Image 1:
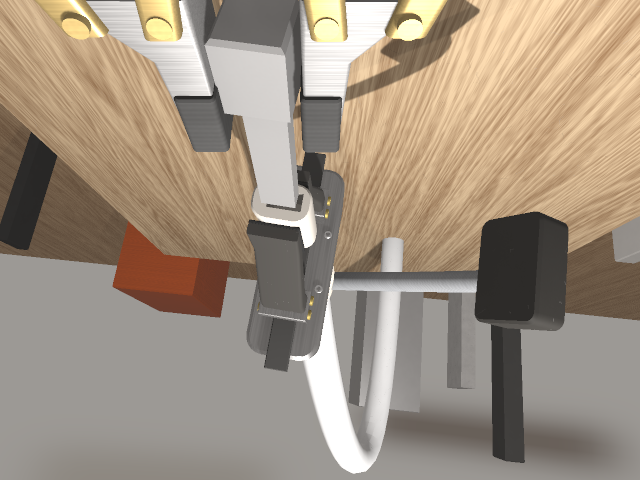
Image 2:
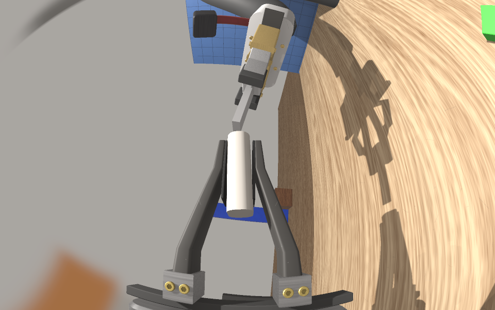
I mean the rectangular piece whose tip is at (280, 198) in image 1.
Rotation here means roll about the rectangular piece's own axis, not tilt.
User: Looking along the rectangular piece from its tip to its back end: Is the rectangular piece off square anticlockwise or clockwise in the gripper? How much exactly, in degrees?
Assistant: 10° anticlockwise

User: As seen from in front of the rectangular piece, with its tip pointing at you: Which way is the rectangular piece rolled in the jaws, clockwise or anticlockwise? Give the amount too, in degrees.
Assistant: 10° anticlockwise

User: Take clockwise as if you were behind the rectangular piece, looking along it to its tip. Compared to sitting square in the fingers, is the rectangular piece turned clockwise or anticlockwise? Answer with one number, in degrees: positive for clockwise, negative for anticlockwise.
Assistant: 10

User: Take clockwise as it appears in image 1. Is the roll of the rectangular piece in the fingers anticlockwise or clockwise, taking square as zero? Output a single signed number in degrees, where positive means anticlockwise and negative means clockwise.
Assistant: -10
